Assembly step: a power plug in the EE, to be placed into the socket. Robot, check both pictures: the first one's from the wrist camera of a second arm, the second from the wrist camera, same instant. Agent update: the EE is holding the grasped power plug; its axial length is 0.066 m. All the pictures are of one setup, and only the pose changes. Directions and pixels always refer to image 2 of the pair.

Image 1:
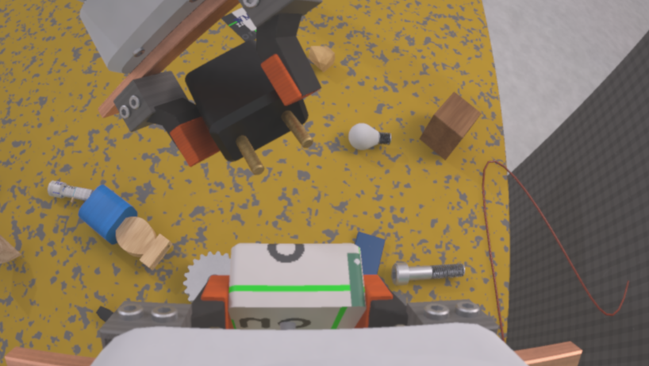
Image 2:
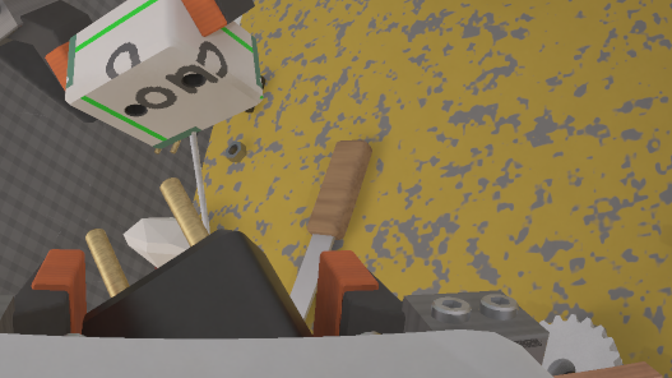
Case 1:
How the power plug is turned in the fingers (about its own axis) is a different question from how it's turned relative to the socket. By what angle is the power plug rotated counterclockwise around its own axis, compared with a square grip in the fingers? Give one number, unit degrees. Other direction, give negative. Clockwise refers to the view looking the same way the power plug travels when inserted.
27
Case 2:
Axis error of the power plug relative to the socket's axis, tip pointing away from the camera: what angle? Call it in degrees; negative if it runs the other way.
9
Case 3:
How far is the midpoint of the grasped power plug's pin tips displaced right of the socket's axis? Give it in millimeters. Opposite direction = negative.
-7.5
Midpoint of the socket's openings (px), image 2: (163, 96)
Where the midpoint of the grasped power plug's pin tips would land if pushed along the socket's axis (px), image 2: (131, 74)
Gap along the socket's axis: 33.6 mm

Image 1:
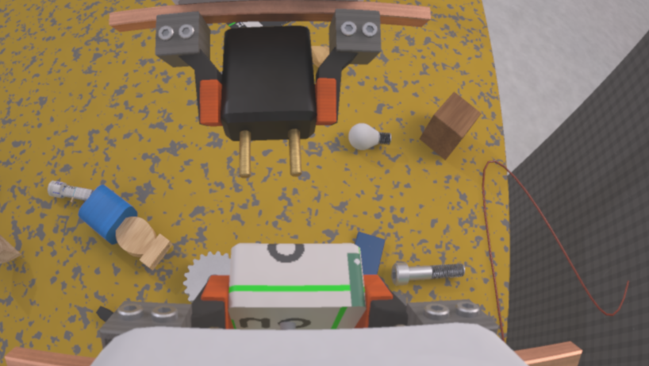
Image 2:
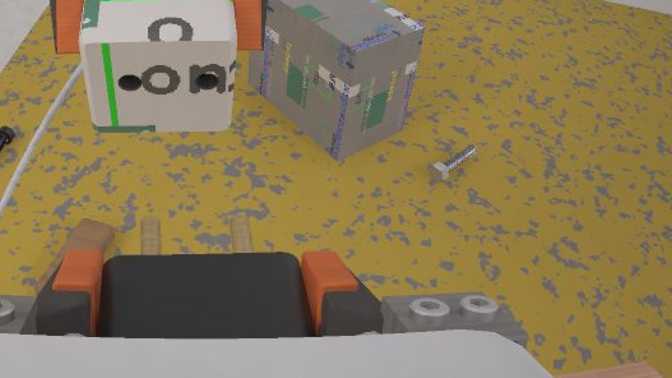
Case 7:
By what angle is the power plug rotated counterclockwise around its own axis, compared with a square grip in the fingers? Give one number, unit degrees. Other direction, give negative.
0
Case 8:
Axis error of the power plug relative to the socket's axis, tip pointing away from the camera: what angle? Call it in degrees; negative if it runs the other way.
17
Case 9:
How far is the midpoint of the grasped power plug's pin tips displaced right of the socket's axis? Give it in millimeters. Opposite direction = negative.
5.5
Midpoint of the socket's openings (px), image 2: (168, 82)
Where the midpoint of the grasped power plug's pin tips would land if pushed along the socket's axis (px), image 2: (190, 92)
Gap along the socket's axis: 37.7 mm
